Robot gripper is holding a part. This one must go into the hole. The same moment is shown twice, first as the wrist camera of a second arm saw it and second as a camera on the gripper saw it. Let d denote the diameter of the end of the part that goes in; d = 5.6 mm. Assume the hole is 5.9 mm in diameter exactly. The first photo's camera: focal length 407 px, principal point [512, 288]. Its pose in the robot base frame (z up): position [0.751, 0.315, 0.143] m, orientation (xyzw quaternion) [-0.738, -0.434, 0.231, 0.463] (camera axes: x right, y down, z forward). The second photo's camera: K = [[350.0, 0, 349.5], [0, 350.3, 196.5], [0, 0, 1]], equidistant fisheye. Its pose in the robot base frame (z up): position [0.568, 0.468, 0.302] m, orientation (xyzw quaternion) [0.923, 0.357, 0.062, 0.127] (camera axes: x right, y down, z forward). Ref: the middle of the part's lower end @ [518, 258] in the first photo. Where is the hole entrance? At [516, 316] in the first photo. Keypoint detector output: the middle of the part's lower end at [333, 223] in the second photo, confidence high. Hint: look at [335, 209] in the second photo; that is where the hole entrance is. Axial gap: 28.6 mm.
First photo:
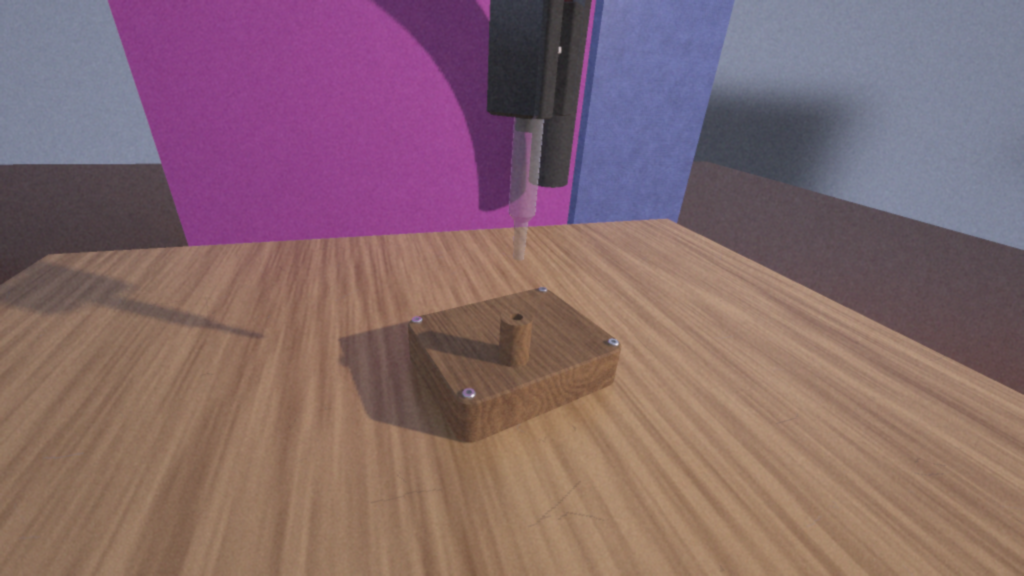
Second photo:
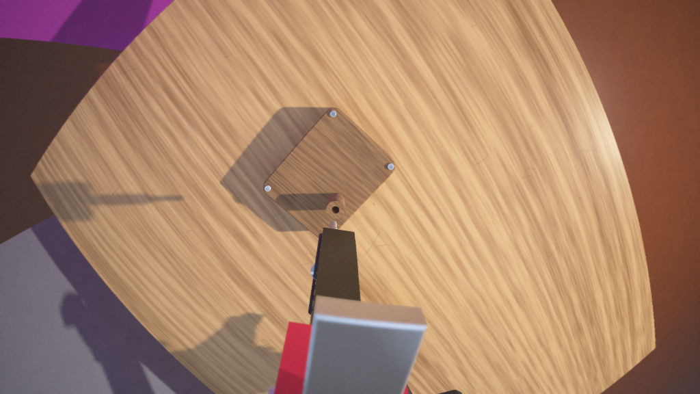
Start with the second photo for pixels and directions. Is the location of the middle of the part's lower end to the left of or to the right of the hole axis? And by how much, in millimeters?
1.1 mm left
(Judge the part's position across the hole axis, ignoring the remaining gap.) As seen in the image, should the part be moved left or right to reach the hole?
Right
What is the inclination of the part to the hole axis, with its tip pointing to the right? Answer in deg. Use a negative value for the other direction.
0.0
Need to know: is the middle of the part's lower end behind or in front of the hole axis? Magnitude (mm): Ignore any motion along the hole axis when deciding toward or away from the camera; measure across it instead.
0.5 mm behind
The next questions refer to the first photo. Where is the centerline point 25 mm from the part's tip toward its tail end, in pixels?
[522, 199]
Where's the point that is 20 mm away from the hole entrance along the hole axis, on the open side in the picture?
[519, 276]
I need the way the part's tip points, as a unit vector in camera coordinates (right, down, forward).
[-0.06, 0.88, 0.47]
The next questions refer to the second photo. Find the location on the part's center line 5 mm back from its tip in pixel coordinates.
[333, 226]
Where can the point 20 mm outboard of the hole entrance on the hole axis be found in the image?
[335, 218]
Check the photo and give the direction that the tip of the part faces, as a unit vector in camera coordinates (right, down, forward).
[-0.02, -0.28, 0.96]
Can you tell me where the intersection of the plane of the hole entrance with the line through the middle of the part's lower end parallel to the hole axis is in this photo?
[334, 210]
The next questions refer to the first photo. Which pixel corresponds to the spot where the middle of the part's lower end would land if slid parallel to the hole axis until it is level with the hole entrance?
[514, 316]
